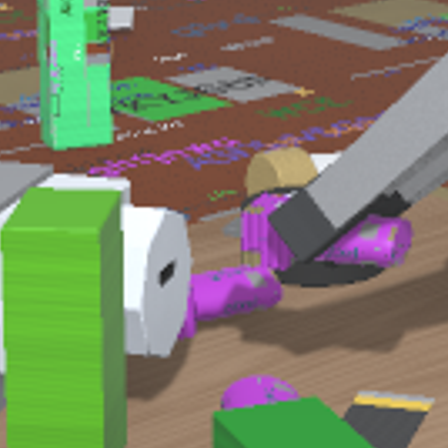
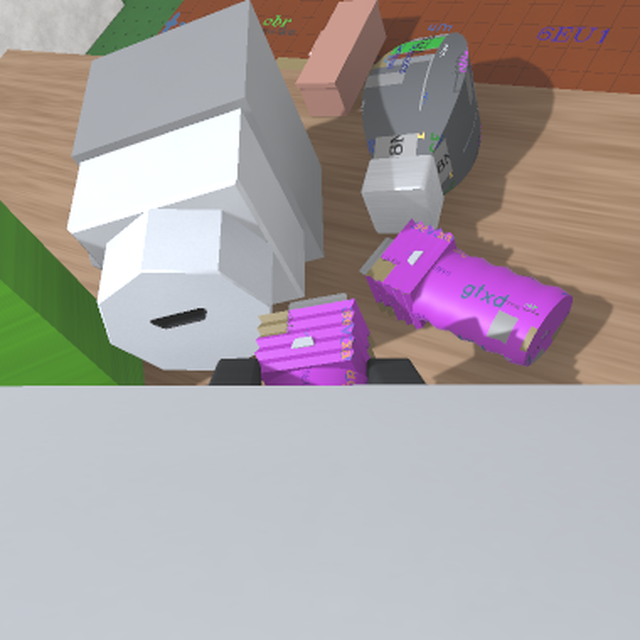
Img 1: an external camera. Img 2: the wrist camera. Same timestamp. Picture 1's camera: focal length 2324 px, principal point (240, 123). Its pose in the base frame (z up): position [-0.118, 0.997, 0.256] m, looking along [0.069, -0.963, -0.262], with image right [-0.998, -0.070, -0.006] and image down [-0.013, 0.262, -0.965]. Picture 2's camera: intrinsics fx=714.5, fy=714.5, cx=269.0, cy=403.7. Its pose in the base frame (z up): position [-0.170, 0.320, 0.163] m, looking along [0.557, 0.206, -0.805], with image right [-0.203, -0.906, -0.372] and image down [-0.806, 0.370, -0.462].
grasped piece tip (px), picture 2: (319, 301)
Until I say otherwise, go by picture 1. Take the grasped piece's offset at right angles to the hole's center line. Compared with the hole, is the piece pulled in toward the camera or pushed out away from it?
Pushed out
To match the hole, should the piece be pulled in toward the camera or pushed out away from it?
Pulled in
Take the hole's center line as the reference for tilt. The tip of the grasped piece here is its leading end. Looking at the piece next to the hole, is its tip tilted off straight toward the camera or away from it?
Its tip is tilted off away from the camera.
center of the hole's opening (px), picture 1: (167, 273)
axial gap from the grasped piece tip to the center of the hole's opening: 7.1 mm
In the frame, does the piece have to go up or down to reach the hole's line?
It has to go down in the frame.
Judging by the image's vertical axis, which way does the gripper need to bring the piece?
Down
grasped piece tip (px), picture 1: (229, 226)
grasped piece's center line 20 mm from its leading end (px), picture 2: (315, 379)
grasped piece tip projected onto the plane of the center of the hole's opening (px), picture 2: (318, 275)
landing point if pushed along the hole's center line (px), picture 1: (207, 224)
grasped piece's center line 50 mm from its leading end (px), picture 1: (389, 241)
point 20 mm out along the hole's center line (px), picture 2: (173, 389)
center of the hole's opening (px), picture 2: (180, 319)
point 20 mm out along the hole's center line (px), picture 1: (233, 280)
